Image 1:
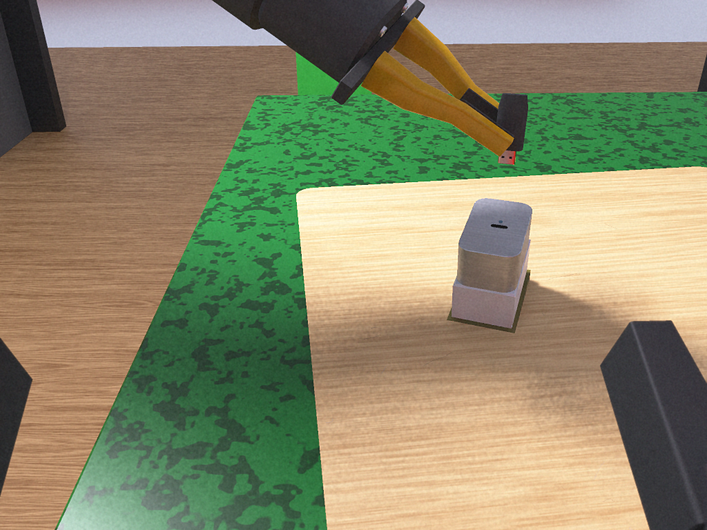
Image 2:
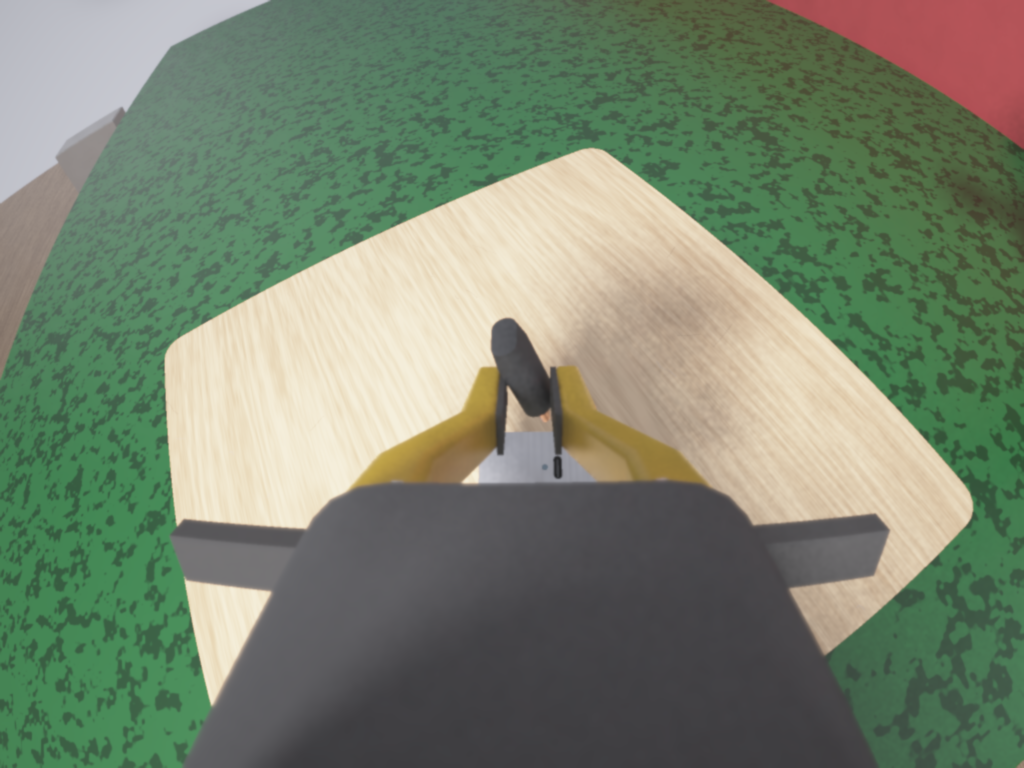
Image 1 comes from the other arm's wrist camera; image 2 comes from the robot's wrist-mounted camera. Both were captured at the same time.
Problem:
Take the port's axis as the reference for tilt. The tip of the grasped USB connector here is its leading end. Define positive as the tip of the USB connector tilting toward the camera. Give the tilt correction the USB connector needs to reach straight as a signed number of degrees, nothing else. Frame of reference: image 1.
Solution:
-18
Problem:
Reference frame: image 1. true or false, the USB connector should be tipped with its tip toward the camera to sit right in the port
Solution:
false
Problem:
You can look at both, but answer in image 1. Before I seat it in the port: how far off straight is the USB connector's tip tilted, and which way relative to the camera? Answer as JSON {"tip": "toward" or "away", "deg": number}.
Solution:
{"tip": "toward", "deg": 18}
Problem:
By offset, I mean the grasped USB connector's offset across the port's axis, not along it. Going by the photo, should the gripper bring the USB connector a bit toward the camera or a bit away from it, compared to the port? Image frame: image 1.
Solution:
A bit toward the camera, 4.6 mm.
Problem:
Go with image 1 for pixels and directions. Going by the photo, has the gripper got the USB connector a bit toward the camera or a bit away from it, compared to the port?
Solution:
A bit away from the camera, 4.6 mm.
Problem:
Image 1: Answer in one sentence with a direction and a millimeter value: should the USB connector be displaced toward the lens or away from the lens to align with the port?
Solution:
It should be displaced 4.6 mm toward the lens.
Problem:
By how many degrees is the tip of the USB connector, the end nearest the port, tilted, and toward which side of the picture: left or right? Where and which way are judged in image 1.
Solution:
2° to the left
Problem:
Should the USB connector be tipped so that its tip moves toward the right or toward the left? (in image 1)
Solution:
Its tip should move toward the right.
